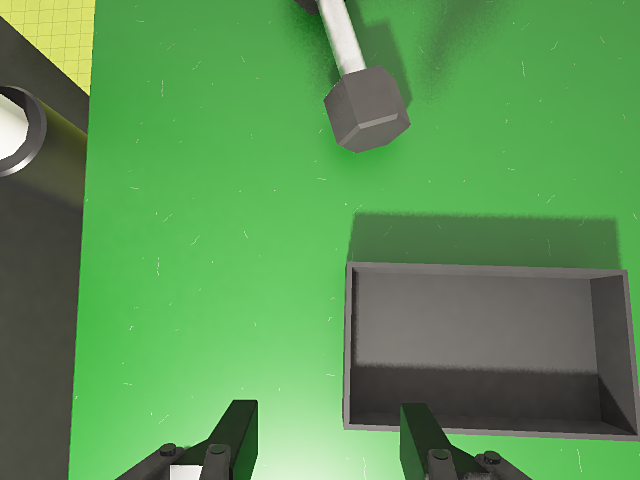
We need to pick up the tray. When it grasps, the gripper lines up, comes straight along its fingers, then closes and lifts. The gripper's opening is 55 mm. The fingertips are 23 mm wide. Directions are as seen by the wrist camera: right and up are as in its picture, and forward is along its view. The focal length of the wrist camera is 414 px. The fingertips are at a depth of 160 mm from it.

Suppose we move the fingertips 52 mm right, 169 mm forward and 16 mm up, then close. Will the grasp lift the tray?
No.

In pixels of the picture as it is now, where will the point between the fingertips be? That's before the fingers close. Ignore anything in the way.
[390, 312]

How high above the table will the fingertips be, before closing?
28 mm
